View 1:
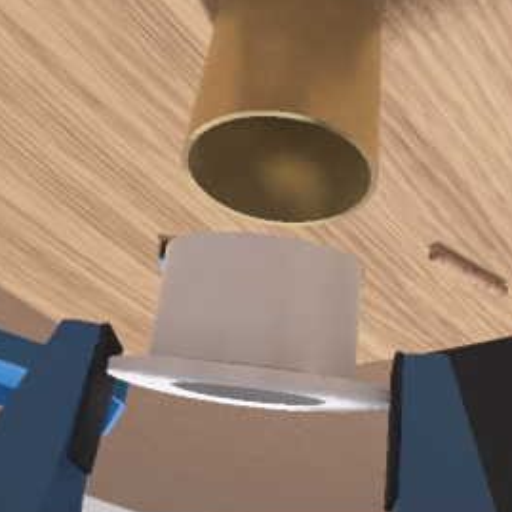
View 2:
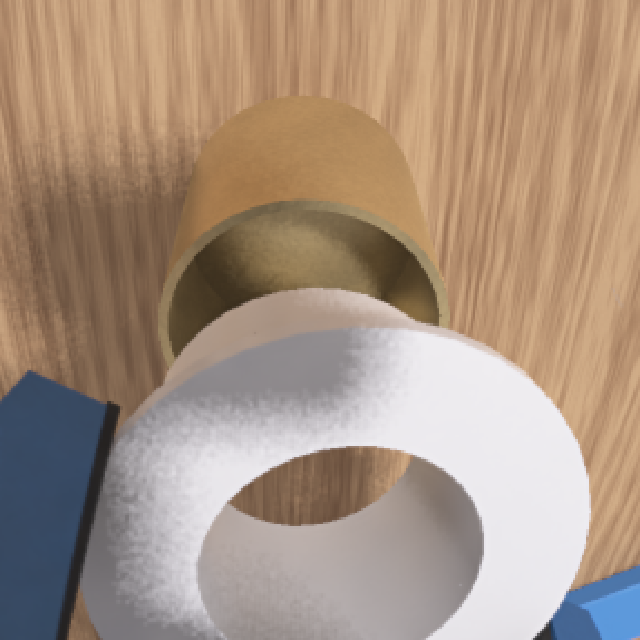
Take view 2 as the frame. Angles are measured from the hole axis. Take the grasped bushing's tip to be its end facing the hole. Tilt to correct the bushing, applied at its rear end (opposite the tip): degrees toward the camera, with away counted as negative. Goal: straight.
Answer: -10°
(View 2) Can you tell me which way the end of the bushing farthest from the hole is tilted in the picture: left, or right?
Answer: Right
